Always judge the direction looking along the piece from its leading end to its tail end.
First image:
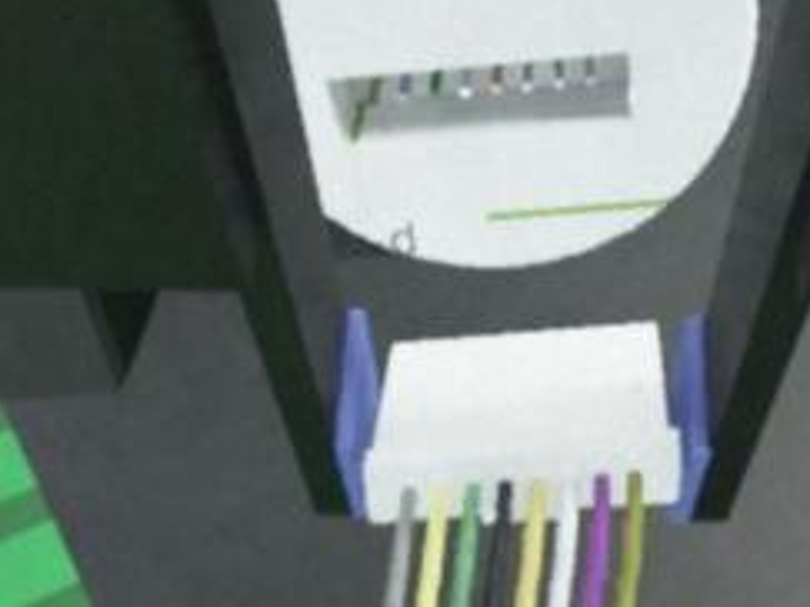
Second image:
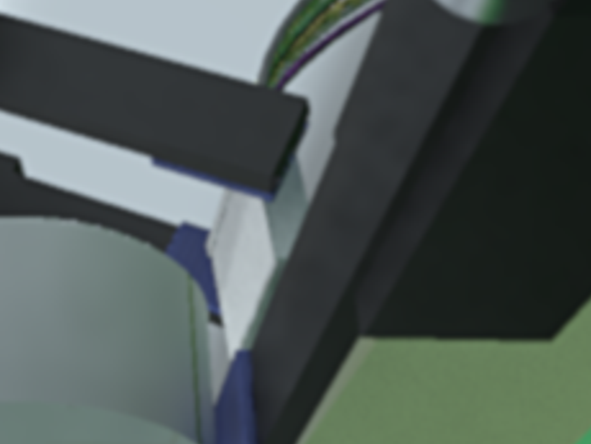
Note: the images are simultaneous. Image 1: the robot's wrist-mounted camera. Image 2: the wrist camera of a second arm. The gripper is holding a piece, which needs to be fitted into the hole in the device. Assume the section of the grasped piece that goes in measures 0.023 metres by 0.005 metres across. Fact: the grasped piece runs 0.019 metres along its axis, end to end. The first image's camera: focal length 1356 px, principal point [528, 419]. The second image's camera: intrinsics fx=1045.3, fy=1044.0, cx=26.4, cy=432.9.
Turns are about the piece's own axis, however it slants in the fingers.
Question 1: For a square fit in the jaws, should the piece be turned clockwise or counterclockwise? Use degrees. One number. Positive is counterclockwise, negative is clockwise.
7

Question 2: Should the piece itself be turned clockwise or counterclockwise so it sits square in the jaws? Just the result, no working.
counterclockwise
